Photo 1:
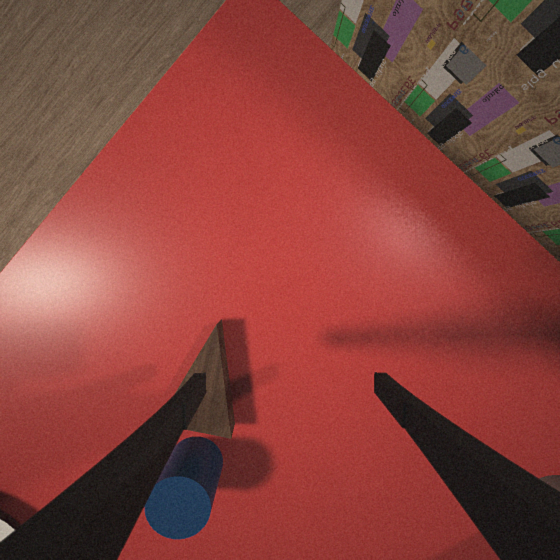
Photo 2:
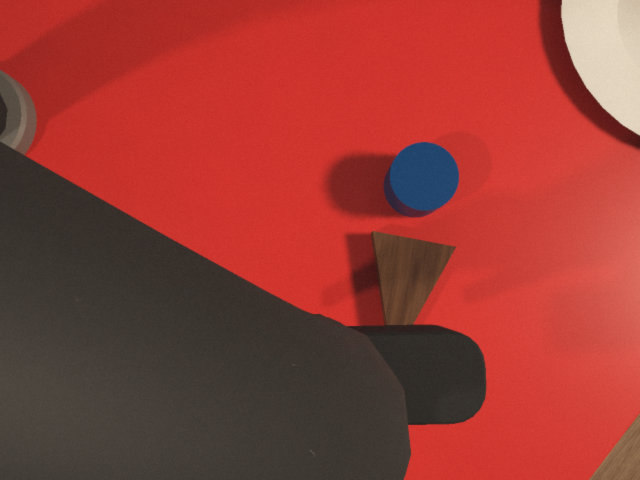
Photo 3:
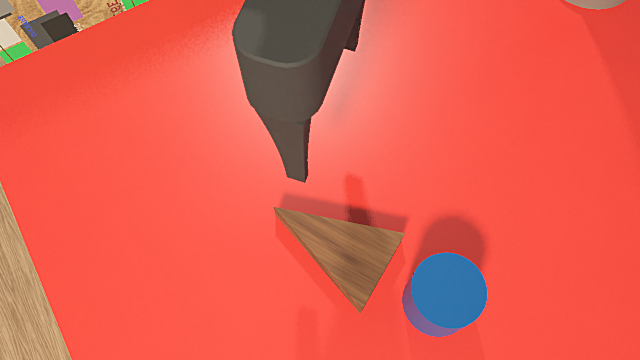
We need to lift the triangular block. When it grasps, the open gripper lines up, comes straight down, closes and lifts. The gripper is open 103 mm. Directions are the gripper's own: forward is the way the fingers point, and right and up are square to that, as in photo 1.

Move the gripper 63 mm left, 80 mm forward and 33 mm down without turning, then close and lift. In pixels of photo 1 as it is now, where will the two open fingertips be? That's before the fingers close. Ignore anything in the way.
[161, 378] and [272, 377]

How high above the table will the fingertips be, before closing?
7 mm

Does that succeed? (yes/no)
yes

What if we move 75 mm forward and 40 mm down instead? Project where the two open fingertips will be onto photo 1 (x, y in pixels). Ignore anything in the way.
[228, 387] and [341, 387]

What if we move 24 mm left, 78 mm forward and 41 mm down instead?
[203, 388] and [314, 387]

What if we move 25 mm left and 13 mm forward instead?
[173, 373] and [329, 373]

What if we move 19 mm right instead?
[236, 382] and [403, 381]

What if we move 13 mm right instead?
[227, 382] and [394, 381]

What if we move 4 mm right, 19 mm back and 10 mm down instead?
[204, 415] and [394, 414]

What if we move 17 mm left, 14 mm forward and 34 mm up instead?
[185, 322] and [341, 322]
